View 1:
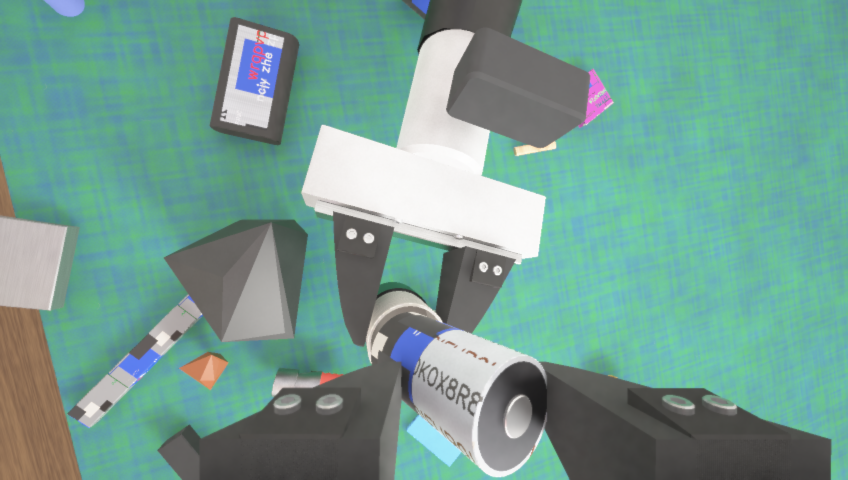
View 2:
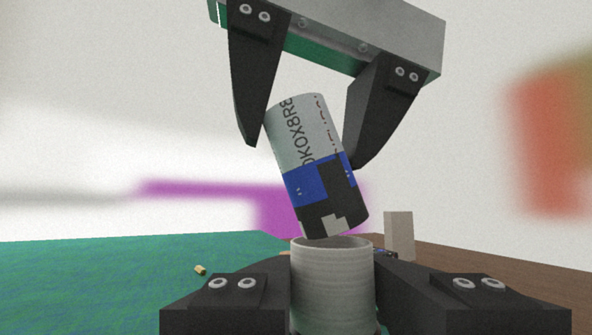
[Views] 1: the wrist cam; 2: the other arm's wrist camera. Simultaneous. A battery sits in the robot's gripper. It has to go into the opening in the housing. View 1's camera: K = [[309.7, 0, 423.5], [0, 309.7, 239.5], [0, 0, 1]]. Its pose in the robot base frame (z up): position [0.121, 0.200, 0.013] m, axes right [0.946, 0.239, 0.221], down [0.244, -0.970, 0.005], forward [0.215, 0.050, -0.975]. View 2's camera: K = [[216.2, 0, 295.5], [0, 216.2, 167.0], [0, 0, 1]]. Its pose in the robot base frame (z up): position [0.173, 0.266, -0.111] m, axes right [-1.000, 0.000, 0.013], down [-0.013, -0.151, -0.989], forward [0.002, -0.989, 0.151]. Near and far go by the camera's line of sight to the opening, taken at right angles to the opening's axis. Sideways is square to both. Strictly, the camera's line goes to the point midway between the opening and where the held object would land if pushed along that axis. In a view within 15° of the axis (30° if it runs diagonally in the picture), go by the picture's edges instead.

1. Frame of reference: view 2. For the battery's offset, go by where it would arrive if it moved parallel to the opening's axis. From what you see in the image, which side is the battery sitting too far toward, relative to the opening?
The right
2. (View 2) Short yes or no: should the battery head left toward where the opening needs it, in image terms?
Yes
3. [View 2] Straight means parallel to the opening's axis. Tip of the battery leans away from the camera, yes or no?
Yes
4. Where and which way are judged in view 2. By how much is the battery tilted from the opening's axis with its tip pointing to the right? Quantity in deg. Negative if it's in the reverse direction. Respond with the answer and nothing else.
19
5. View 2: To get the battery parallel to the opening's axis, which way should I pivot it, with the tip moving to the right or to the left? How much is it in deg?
Left, 19°
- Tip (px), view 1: [404, 349]
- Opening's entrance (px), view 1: [408, 343]
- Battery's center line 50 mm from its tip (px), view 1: [487, 397]
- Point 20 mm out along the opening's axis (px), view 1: [417, 360]
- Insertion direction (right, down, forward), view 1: [-0.23, -0.01, 0.97]
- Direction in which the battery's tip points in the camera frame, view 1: [-0.57, -0.01, 0.82]
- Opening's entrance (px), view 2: [330, 240]
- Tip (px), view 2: [335, 225]
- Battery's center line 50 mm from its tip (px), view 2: [299, 129]
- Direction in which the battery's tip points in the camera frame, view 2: [0.35, 0.94, -0.06]
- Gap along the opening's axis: 7.1 mm
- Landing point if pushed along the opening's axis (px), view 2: [336, 240]
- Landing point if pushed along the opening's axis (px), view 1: [402, 343]
